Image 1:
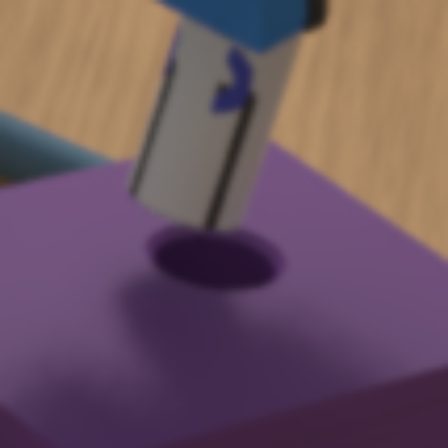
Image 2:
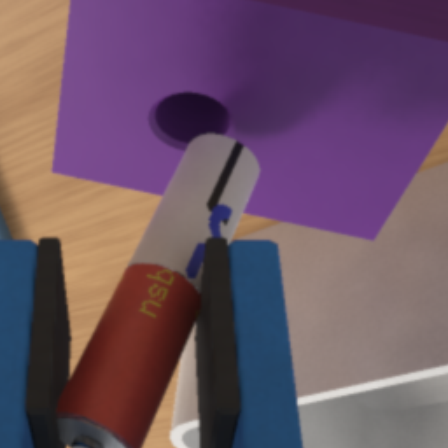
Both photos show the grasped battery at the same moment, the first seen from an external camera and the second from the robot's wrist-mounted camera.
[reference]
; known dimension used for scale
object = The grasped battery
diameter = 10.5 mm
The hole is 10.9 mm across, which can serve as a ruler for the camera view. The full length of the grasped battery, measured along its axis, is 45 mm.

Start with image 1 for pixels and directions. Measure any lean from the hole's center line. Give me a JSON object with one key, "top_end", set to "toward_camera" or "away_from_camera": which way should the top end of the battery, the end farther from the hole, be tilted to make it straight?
{"top_end": "toward_camera"}

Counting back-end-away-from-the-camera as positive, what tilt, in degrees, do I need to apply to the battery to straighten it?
-10.0 degrees

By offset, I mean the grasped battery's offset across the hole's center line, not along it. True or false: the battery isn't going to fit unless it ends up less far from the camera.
False

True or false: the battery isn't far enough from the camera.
True

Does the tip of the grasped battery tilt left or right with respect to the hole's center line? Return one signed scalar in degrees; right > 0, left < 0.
-9.6

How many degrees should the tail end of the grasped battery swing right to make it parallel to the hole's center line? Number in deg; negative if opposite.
-9.6
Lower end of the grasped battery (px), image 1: [183, 208]
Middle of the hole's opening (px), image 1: [215, 256]
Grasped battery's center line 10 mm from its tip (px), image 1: [218, 98]
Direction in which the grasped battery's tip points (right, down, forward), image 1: [-0.30, 0.82, 0.48]
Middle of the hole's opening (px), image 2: [191, 123]
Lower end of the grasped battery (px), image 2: [223, 159]
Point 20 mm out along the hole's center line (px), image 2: [173, 237]
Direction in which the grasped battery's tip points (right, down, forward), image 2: [0.39, -0.69, 0.61]
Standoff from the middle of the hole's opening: 5.9 mm
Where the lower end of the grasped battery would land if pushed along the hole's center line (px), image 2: [227, 128]
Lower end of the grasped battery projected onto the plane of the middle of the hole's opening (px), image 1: [174, 270]
